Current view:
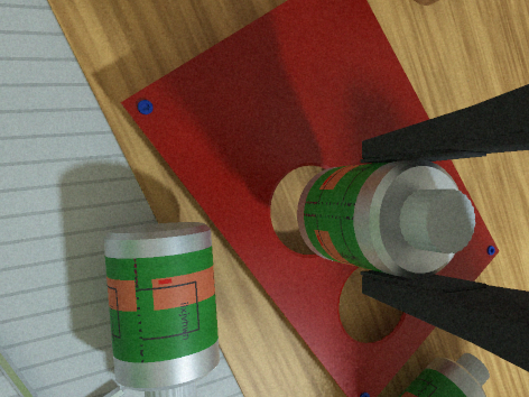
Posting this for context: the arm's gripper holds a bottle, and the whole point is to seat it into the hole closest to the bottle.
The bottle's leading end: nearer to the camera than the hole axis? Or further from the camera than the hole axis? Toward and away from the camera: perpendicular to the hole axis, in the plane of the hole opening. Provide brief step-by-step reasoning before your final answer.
Leading end at [337, 213], hole at [312, 210]
Gap along the axis ≈ 25.5 mm
Pushed straight in, it lands at [306, 210]
Its miss has a component of 6.7 px nearer to the camera
Scale that way ≈ 2.09 px/mm
Offset = 6.7 / 2.09 = 3.2 mm
=> nearer

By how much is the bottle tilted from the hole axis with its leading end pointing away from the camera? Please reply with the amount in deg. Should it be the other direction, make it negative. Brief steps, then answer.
Leading end at [337, 213]
50 mm back along its center line: [418, 219]
If it were straight, that would be at [424, 221]
The difference has a component of 6.0 px nearer to the camera
At about 2.57 px/mm, that's 6.0 / 2.57 = 2.3 mm
Its rear end leans asin(2.3 / 50) = 3° that way, so its leading end points further from the camera
=> 3
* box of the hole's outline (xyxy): [271, 165, 350, 254]
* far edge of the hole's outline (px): [350, 213]
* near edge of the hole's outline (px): [271, 206]
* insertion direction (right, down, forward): [-0.55, -0.03, 0.83]
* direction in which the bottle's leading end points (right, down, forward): [-0.51, -0.01, 0.86]
